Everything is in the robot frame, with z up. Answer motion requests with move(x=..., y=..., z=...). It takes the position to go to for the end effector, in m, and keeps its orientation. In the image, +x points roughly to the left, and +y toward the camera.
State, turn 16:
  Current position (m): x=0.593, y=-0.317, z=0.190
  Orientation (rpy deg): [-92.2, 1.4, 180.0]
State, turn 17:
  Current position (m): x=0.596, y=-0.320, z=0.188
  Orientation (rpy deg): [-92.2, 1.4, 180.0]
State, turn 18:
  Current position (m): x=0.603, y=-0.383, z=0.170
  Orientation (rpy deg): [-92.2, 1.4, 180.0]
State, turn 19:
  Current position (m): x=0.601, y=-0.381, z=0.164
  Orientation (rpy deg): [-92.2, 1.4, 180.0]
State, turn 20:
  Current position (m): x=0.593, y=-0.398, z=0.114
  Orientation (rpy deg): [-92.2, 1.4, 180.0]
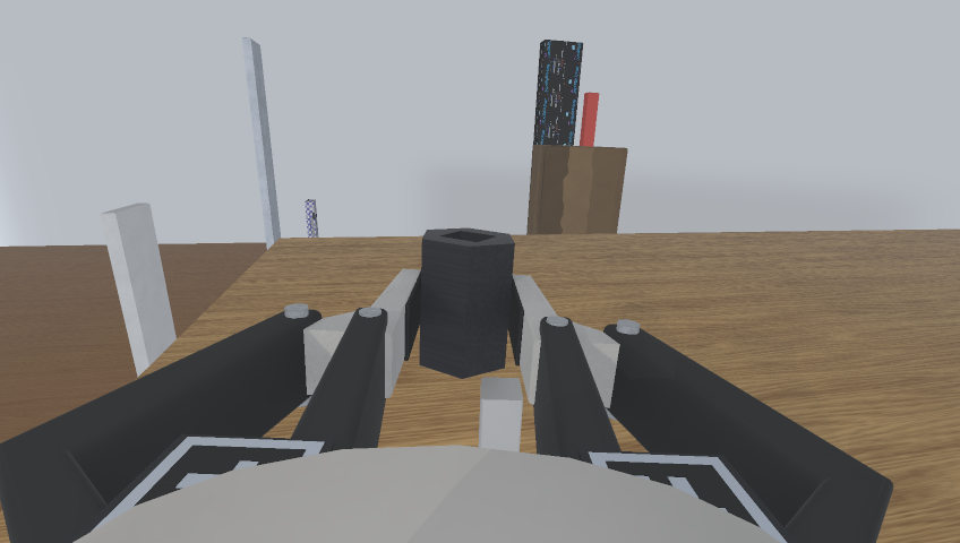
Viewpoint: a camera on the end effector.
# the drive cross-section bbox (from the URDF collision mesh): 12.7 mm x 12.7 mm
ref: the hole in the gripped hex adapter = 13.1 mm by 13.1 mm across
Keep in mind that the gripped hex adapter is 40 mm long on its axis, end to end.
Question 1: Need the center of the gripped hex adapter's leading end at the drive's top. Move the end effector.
move(x=0.580, y=-0.391, z=0.107)
